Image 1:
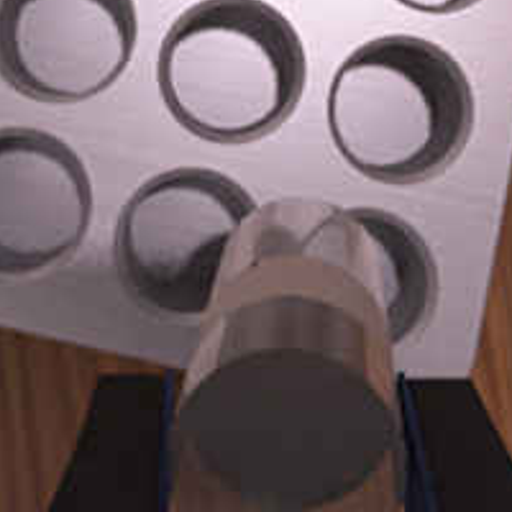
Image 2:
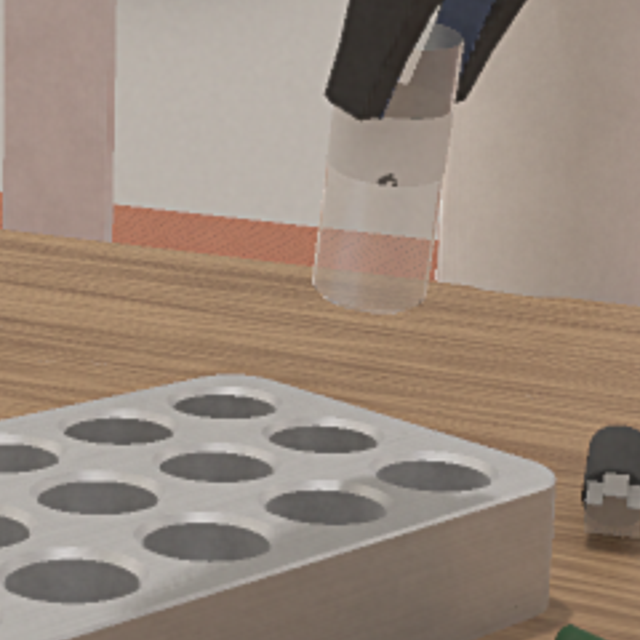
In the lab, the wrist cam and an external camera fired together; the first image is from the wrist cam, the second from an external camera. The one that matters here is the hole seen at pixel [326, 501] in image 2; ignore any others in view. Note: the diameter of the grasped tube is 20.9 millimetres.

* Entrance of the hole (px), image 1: (189, 245)
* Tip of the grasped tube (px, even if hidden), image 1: (300, 273)
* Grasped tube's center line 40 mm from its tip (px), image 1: (289, 417)
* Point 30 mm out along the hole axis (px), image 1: (187, 280)
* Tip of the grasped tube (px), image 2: (368, 292)
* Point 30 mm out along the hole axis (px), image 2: (332, 339)
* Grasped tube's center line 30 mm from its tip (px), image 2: (389, 136)
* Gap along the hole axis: 35.8 mm
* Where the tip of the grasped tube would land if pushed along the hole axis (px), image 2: (359, 479)
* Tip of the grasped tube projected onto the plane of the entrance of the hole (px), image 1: (281, 234)

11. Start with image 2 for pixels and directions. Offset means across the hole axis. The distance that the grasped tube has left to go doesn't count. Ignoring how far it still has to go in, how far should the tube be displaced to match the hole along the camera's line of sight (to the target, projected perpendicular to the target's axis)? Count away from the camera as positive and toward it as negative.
-13.8 mm

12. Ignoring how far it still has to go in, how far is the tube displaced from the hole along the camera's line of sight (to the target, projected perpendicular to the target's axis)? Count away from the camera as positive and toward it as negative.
+13.8 mm

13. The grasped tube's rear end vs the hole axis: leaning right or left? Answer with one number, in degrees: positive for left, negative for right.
-5

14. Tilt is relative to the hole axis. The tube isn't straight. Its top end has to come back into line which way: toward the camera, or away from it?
away

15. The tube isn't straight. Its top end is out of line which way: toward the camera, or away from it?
toward

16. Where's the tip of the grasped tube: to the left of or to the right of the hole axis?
Right

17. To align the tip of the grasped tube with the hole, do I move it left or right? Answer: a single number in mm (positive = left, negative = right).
6.0
